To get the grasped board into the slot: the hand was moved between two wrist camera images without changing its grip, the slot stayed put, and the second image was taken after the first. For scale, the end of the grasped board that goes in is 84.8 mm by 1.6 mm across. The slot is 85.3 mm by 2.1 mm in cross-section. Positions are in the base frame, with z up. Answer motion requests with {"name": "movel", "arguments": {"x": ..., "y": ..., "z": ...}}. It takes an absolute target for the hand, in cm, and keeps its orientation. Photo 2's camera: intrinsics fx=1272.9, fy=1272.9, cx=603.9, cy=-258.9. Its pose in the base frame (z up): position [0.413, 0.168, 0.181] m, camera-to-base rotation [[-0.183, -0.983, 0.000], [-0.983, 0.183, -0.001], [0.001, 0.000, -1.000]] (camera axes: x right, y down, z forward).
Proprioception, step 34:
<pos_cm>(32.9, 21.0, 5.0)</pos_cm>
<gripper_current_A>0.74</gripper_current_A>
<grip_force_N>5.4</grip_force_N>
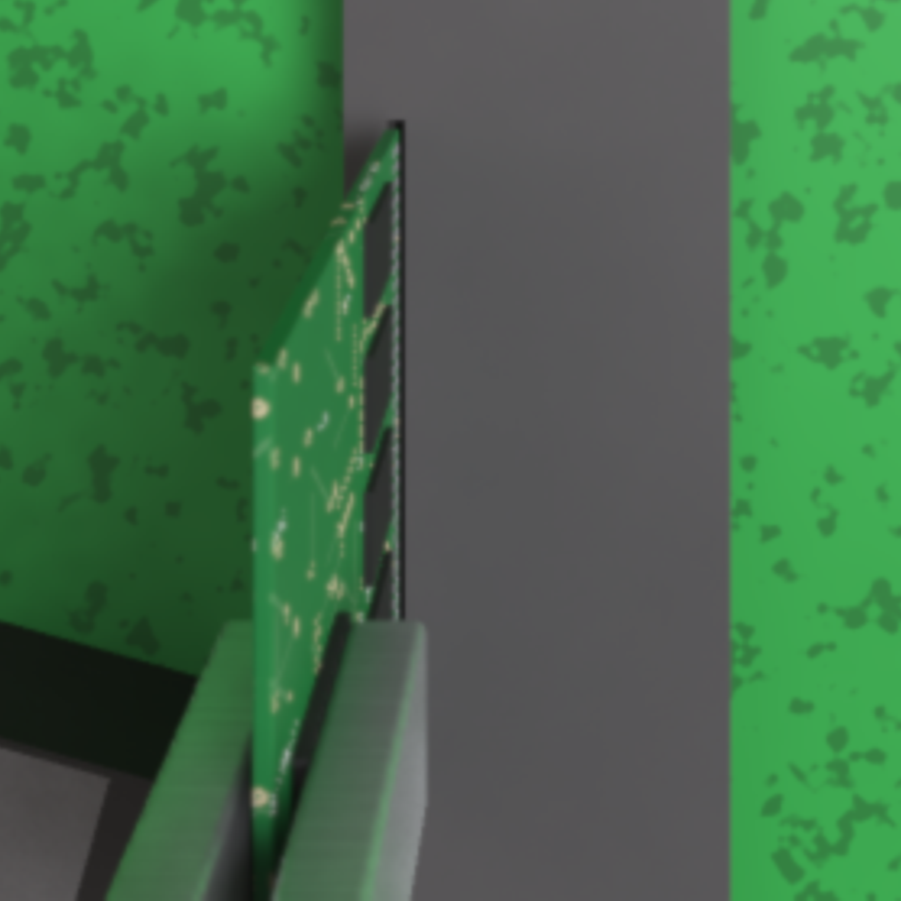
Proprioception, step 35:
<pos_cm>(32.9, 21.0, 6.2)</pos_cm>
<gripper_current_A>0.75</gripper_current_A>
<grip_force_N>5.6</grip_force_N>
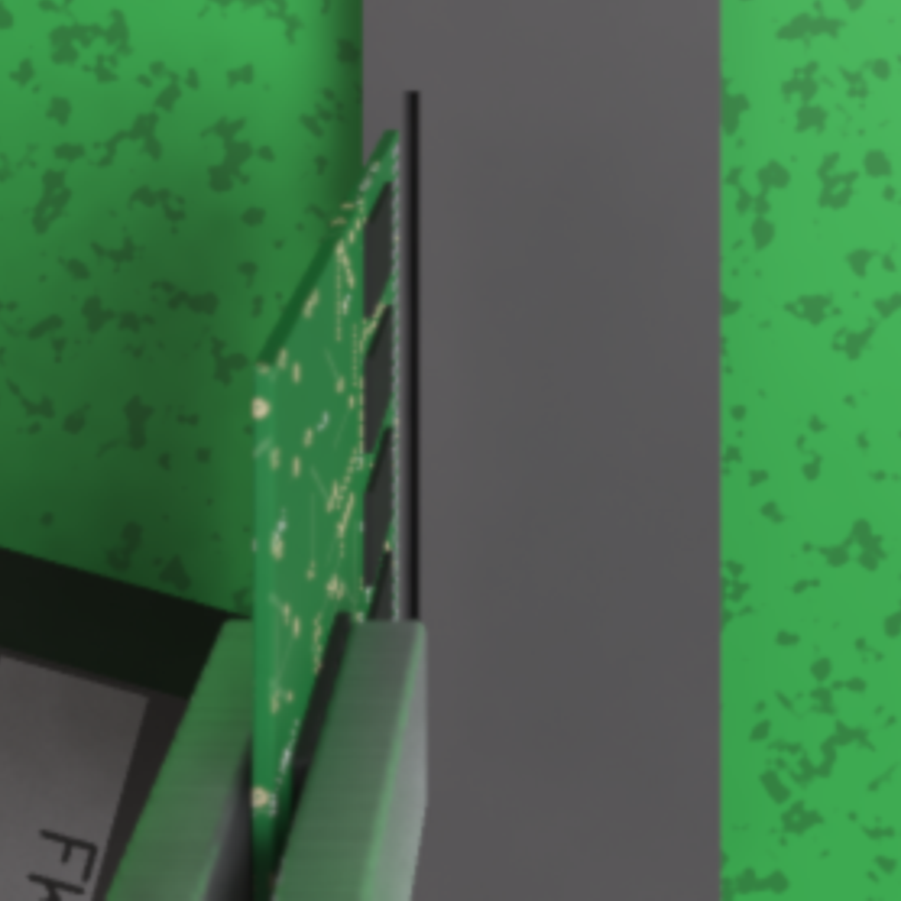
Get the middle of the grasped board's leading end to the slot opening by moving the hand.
{"name": "movel", "arguments": {"x": 32.9, "y": 21.0, "z": 4.6}}

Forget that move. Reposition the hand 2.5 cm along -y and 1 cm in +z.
{"name": "movel", "arguments": {"x": 32.9, "y": 18.5, "z": 7.2}}
